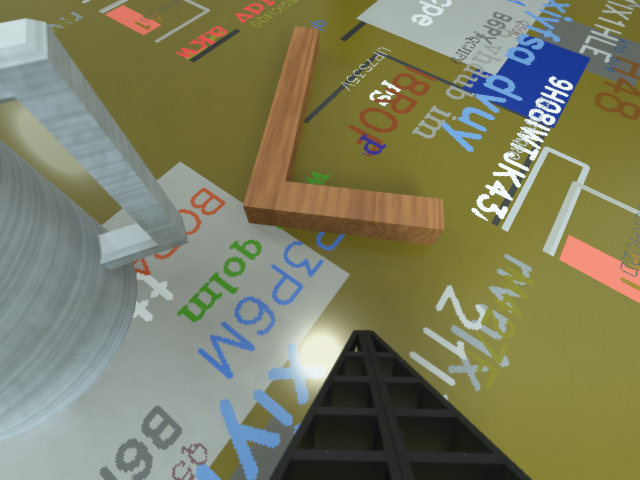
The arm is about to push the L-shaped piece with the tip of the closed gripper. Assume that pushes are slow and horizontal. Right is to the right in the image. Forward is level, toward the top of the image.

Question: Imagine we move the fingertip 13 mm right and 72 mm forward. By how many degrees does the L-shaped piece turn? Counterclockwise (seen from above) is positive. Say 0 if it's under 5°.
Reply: 15
